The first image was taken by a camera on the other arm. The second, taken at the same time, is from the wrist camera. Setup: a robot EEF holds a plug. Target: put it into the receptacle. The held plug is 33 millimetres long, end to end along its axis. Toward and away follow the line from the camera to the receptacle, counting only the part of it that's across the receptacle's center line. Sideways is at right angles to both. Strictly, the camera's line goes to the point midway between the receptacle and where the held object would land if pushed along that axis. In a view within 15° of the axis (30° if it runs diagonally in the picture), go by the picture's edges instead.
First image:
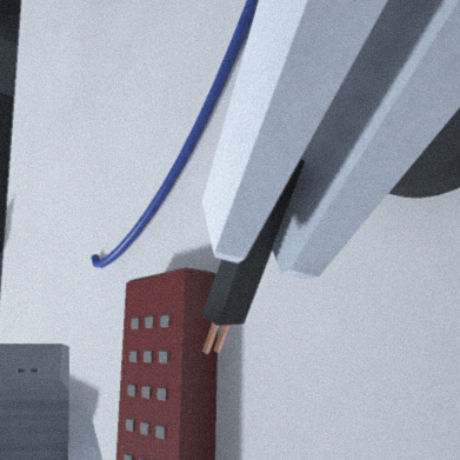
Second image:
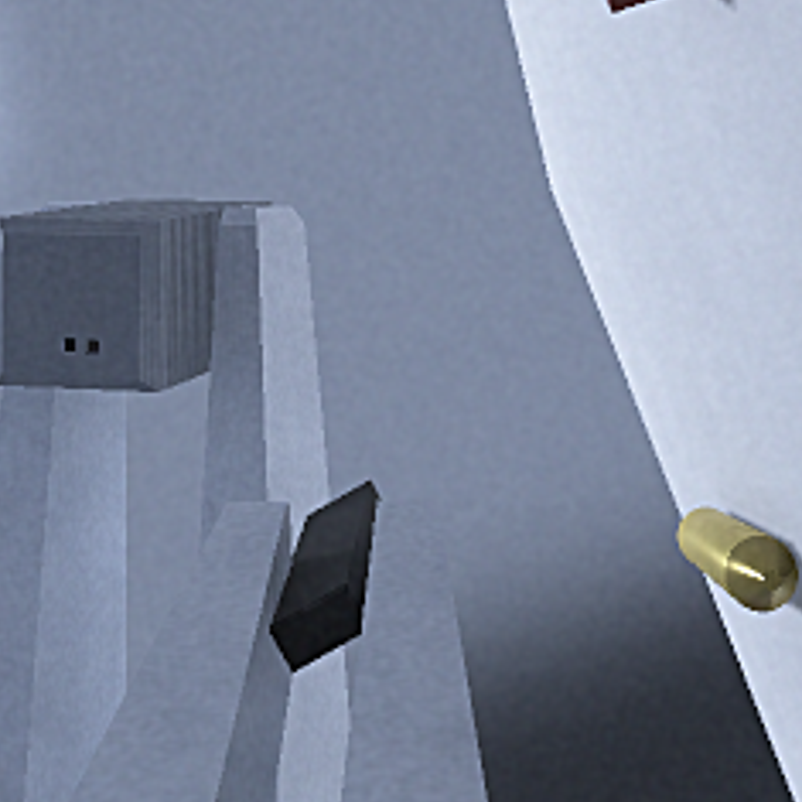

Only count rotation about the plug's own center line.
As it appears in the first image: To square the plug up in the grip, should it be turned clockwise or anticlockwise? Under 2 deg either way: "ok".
Clockwise
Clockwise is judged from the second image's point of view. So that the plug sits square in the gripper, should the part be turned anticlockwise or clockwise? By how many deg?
Clockwise, 29 deg
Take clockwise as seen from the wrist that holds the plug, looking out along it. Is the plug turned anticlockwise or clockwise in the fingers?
Anticlockwise
